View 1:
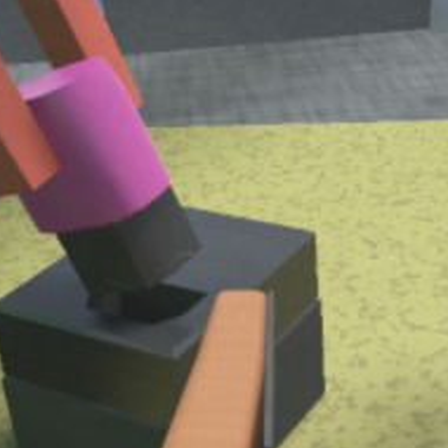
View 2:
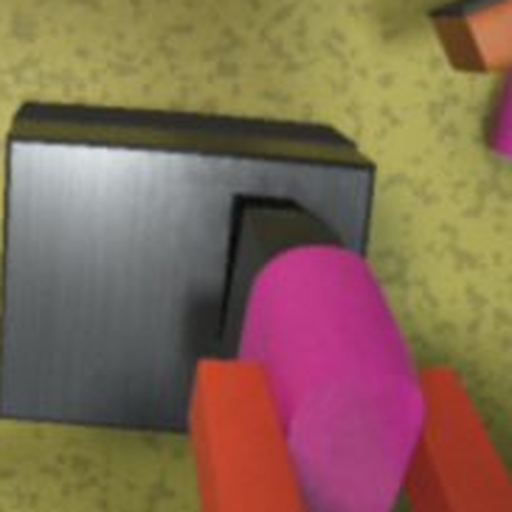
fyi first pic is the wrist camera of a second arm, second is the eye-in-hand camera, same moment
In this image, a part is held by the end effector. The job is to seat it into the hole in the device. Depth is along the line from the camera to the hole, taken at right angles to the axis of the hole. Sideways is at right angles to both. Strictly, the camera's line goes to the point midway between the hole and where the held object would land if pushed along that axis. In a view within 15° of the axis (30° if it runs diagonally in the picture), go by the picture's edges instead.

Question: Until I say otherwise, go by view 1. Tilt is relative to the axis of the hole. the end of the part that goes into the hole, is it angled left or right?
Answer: right

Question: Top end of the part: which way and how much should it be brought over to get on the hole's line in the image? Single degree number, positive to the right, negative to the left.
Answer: 19°

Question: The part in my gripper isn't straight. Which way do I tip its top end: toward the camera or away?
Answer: Toward the camera.

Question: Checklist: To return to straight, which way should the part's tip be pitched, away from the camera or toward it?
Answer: The tip should be pitched 7° away from the camera.

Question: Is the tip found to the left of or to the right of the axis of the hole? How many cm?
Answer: Right, 0.06 cm

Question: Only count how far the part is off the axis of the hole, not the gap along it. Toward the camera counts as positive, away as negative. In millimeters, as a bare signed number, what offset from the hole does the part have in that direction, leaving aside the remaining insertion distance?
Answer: 0.7

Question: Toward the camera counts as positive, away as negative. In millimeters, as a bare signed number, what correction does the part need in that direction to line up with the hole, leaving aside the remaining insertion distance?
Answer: -0.7
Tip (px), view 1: (139, 272)
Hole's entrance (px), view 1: (140, 299)
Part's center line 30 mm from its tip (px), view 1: (62, 129)
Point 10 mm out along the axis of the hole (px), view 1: (133, 252)
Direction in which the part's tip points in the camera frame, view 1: [0.39, 0.81, 0.45]
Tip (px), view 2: (280, 276)
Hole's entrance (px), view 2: (273, 272)
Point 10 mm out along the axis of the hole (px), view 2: (282, 290)
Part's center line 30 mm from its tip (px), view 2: (329, 415)
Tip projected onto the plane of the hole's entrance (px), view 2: (275, 266)
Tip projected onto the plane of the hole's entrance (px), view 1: (143, 300)

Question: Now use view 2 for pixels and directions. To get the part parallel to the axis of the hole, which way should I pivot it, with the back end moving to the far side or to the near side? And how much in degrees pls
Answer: Near side, 20 degrees

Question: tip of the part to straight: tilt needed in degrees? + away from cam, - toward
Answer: +20°
